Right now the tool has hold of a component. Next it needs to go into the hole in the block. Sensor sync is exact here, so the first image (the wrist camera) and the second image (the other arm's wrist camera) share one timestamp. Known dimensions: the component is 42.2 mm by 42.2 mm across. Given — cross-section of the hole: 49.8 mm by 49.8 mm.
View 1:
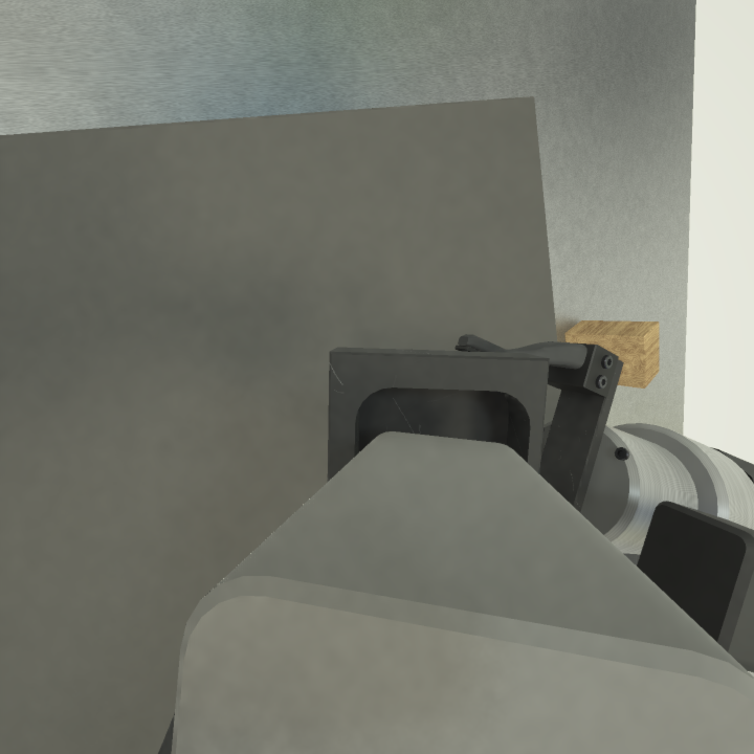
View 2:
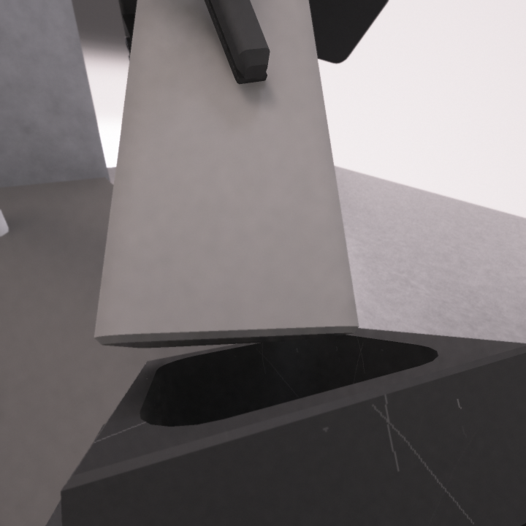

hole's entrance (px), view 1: (439, 474)
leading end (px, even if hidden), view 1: (438, 511)
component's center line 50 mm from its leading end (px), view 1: (437, 618)
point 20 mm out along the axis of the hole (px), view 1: (451, 505)
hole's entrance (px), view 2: (273, 358)
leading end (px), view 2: (228, 342)
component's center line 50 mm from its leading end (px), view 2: (226, 147)
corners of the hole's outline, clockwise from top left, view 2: (159, 362), (320, 331), (470, 352), (126, 445)
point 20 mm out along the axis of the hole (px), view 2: (260, 268)
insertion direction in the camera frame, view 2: [0.14, 0.98, -0.14]
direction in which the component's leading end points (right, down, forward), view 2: [0.05, 0.95, -0.30]
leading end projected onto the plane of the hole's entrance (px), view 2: (232, 367)
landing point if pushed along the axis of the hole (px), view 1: (435, 503)
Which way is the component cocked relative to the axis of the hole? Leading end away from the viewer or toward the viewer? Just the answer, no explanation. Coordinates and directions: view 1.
away
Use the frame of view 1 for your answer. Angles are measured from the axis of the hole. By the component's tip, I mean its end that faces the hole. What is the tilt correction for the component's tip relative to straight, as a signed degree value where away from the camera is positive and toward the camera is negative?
-9.9°
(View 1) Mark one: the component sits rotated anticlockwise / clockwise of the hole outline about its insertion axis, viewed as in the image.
clockwise
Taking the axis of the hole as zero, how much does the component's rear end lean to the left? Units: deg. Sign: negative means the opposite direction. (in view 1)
4.8
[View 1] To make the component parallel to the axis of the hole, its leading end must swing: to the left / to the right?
left
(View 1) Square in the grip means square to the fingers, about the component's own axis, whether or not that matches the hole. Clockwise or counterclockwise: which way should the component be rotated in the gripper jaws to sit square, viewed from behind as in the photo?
Counterclockwise
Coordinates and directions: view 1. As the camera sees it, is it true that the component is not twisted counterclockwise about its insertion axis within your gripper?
Yes
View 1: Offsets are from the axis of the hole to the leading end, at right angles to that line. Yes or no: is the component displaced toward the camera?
No
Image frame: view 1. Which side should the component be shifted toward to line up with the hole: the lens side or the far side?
the lens side
